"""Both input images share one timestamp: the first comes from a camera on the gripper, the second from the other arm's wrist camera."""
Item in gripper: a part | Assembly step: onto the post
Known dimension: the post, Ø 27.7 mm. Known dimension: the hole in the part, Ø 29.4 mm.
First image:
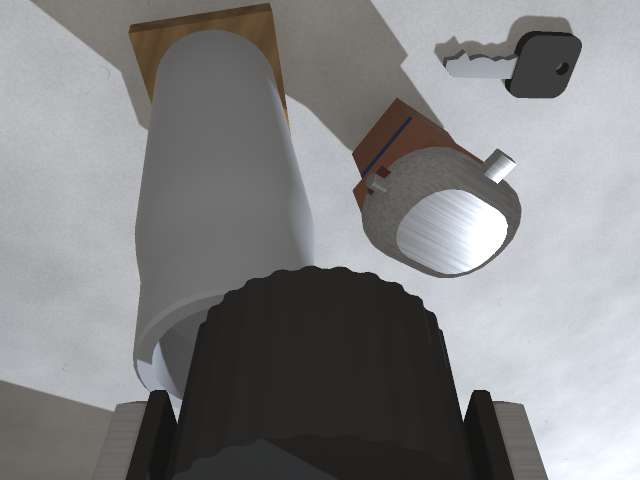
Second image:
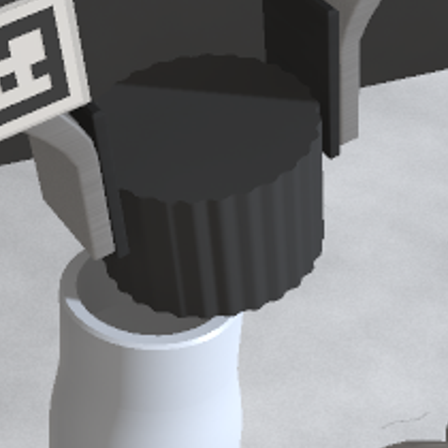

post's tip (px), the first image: (235, 360)
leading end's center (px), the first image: (320, 356)
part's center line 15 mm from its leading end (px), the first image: (320, 460)
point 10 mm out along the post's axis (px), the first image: (240, 423)
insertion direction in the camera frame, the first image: [-0.17, -0.63, 0.76]
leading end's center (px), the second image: (212, 239)
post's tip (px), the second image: (152, 285)
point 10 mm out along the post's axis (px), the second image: (155, 231)
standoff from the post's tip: 3.1 mm
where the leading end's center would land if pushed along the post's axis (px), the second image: (210, 255)
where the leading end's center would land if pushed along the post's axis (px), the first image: (316, 339)

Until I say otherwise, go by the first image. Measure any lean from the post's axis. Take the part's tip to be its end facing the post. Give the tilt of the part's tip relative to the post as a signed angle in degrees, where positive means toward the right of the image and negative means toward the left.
+10°

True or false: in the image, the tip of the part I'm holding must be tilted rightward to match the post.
False

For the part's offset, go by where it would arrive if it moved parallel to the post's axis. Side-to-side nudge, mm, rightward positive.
-11.6 mm

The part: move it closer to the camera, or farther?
Farther

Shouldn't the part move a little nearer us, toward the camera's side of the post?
No

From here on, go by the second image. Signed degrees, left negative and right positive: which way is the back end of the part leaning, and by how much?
-8°

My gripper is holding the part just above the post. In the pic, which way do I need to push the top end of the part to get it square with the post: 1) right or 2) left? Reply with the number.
1
